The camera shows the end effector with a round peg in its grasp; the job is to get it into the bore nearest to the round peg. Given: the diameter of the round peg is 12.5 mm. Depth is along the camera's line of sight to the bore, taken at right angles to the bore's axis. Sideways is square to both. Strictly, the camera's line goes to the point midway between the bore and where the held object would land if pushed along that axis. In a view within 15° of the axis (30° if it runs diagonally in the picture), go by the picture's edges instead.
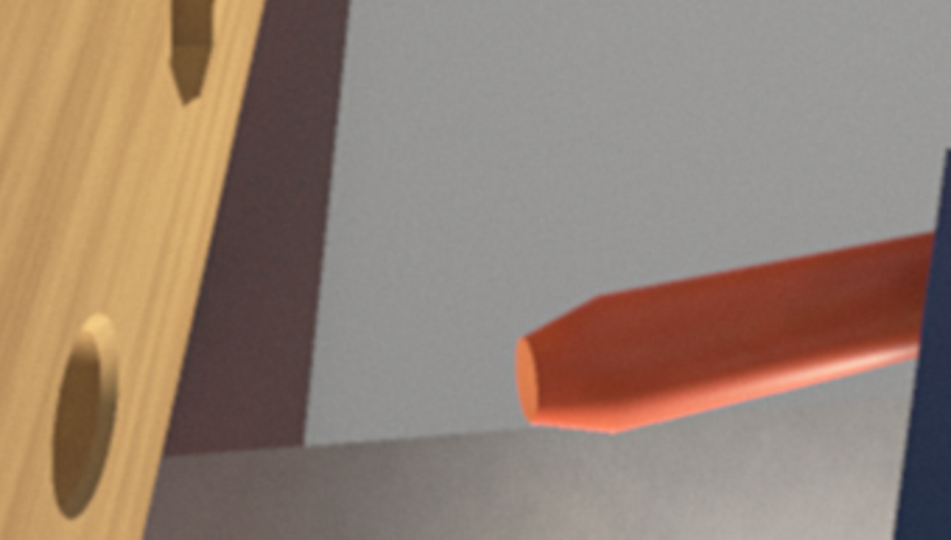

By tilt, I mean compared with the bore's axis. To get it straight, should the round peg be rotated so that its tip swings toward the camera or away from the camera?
Away from the camera

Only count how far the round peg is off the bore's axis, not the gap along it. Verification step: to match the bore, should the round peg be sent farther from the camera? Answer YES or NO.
NO

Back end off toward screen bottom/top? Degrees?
Toward screen top, 8°
